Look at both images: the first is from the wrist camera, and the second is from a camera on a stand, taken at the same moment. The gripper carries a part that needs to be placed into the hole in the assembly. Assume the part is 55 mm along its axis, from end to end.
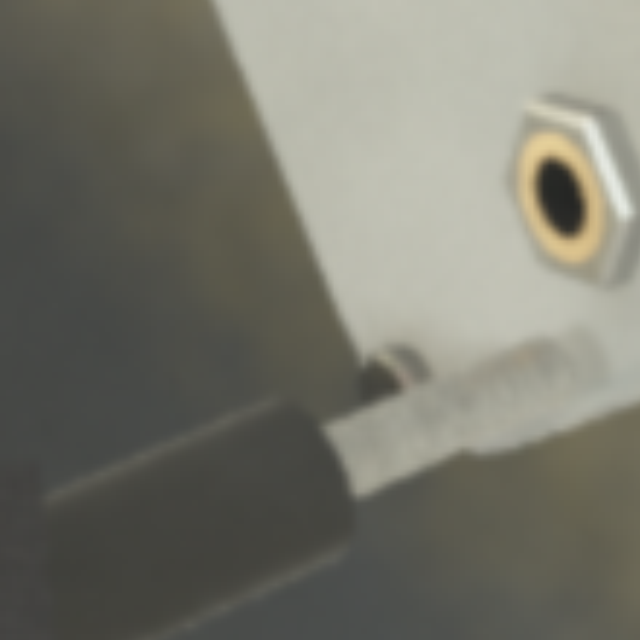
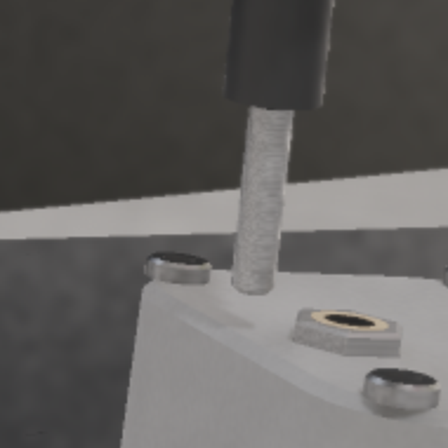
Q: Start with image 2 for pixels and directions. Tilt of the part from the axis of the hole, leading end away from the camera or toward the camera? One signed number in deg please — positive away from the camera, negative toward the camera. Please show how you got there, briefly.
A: If it were straight, the part would be seen about 79° from end-on
It's seen about 74° from end-on
Its back end leans 79 - 74 = 5° toward the camera, so its leading end points away from the camera
Answer: 5
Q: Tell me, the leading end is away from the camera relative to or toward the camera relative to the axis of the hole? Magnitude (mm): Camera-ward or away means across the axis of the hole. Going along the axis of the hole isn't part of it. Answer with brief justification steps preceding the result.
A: Image 2: leading end at (252, 291), hole at (349, 321)
Image 1: leading end at (557, 365), hole at (560, 197)
Let g be the gap along the axis, d the offset away from image 2's camera, and s the offset to the right in image 2
s ≈ -9.2 mm
In image 2 it looks 1.4 mm out along the axis: 0.98 g + 0.2 d = 1.4
In image 1 it looks 8.7 mm across the axis (down is positive): -0.37 d - 0.93 s = 8.7
Solving: g = 1.5 mm, d = -0.4 mm
Answer: toward, 0.4 mm
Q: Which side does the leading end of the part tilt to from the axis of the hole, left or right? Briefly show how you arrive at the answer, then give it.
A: Leading end at (252, 291)
20 mm back along its center line: (274, 77)
If it were straight, that would be at (282, 75)
The difference has a component of 7.1 px left
At about 11.11 px/mm, that's 7.1 / 11.11 = 0.6 mm
Its back end leans asin(0.6 / 20) = 2° that way, so its leading end points right
Answer: right
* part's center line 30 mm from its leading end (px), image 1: (116, 562)
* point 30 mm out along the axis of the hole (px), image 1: (84, 355)
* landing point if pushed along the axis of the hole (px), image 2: (249, 307)
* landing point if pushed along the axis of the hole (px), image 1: (579, 357)
